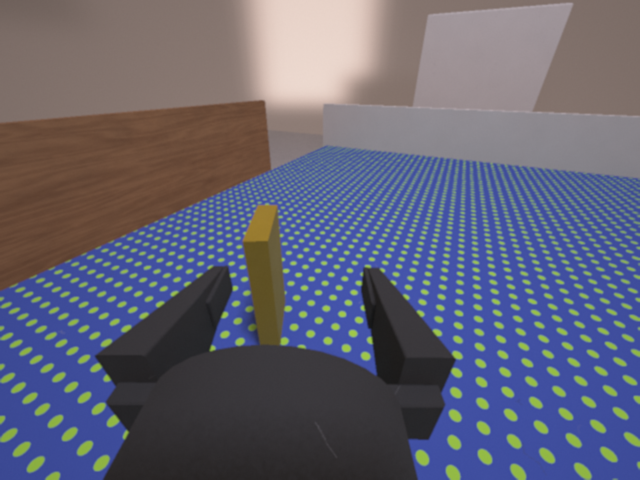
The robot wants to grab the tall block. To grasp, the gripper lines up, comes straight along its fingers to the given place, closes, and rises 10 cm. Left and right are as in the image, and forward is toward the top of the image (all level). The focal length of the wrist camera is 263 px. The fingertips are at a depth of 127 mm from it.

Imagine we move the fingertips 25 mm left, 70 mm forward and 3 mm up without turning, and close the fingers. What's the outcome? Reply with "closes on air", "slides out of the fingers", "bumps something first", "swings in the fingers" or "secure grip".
secure grip

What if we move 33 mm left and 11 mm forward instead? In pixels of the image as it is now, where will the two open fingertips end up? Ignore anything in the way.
[173, 263] and [294, 264]

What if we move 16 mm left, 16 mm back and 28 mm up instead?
[162, 245] and [330, 247]

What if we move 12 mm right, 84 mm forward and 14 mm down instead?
[280, 222] and [361, 223]

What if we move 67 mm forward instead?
[258, 216] and [348, 217]

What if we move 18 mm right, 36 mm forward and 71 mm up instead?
[268, 107] and [404, 108]

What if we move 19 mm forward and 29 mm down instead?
[248, 294] and [353, 295]

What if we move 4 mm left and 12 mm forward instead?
[230, 262] and [351, 263]

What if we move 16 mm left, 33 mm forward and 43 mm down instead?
[232, 295] and [325, 296]
